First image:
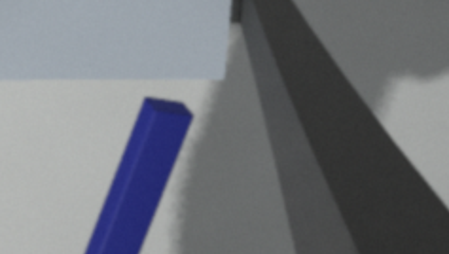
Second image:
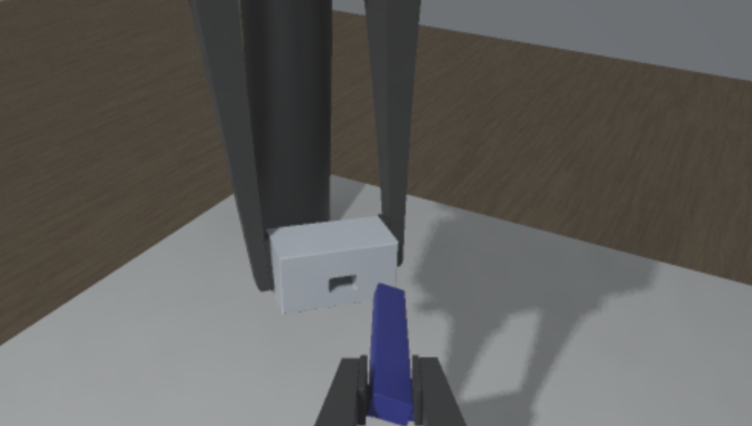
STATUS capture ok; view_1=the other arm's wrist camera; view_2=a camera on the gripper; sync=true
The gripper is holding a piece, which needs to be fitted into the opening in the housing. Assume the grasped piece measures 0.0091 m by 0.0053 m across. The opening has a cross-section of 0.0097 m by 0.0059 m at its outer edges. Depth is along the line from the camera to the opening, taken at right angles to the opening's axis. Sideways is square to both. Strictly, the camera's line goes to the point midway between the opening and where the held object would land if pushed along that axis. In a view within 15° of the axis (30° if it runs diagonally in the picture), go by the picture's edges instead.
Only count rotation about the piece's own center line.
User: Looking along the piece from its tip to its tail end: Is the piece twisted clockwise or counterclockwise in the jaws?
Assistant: counterclockwise
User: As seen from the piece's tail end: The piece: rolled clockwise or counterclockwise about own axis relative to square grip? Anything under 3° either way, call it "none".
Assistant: clockwise
